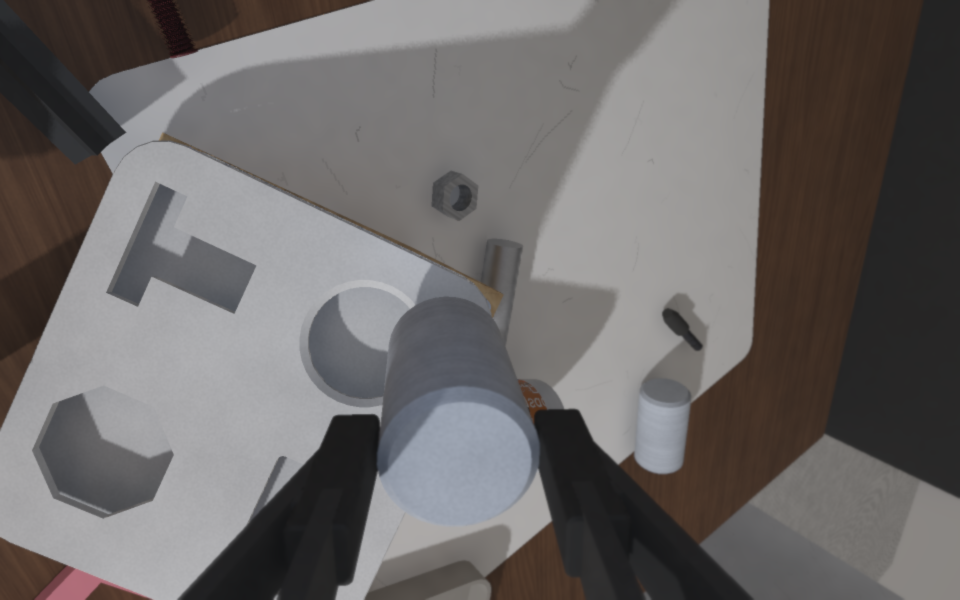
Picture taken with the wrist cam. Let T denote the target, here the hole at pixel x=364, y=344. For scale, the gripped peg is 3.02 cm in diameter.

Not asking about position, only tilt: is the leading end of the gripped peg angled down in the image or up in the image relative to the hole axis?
up

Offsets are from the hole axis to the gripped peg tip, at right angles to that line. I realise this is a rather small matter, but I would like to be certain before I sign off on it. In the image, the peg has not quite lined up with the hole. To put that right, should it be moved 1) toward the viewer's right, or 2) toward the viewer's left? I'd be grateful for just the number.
2

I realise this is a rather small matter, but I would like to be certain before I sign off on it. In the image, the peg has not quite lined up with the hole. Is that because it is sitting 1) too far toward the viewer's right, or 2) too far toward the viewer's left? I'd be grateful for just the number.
1

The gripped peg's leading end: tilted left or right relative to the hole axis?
left

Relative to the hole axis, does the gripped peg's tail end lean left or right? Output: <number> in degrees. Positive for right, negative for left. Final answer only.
+3
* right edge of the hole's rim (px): x=422, y=343
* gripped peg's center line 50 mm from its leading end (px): x=459, y=454
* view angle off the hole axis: 12 degrees
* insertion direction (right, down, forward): [-0.06, -0.08, 0.99]

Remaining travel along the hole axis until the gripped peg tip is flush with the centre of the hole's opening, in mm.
Unclear when looking along the axis: probably 0 to 16 mm. A look from the side would help.
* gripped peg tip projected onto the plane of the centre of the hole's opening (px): x=445, y=343
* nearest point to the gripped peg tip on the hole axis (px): x=360, y=348
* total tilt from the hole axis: 14 degrees
